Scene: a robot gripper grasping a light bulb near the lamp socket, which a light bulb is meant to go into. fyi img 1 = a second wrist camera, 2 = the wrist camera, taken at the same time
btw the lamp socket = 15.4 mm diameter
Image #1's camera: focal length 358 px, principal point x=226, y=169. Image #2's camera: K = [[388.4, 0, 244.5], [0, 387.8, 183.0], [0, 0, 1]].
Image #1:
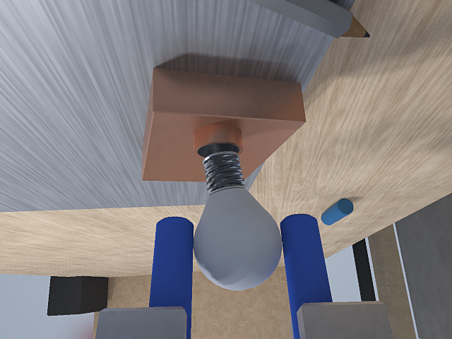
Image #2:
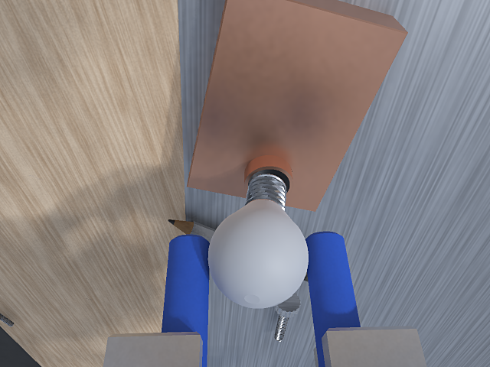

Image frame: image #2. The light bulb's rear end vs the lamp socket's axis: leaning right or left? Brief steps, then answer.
Leading end at x=267, y=187
30 mm back along its center line: x=258, y=252
If it were straight, that would be at x=271, y=252
The difference has a component of 13.0 px left
At about 3.32 px/mm, that's 13.0 / 3.32 = 3.9 mm
Its rear end leans asin(3.9 / 30) = 7° that way, so its leading end points right
Answer: Left
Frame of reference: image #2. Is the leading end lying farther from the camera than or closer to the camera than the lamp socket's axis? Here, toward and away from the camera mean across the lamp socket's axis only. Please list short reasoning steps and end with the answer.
Image #2: leading end at x=267, y=187, lamp socket at x=268, y=185
Image #1: leading end at x=220, y=157, lamp socket at x=218, y=151
Let g be the gap along the axis, d the offset away from image #2's camera, and s the offset to the right in image #2
s ≈ -0.5 mm
In image #2 it looks 0.7 mm out along the axis: 0.65 g + 0.76 d = 0.7
In image #1 it looks 2.4 mm out along the axis: 0.93 g - 0.36 d + 0.03 s = 2.4
Solving: g = 2.2 mm, d = -1.0 mm
Answer: Closer
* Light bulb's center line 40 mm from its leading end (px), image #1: x=242, y=269
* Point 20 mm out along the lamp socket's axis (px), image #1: x=221, y=205
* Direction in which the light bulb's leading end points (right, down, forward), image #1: [-0.19, -0.93, 0.32]
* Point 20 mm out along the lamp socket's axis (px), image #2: x=271, y=225
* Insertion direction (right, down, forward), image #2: [0.00, -0.64, 0.77]
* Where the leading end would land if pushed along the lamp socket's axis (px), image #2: x=267, y=183
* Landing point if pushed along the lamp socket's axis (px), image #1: x=220, y=152
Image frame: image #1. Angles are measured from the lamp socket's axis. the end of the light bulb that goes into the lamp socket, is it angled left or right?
left
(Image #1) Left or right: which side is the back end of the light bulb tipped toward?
Right
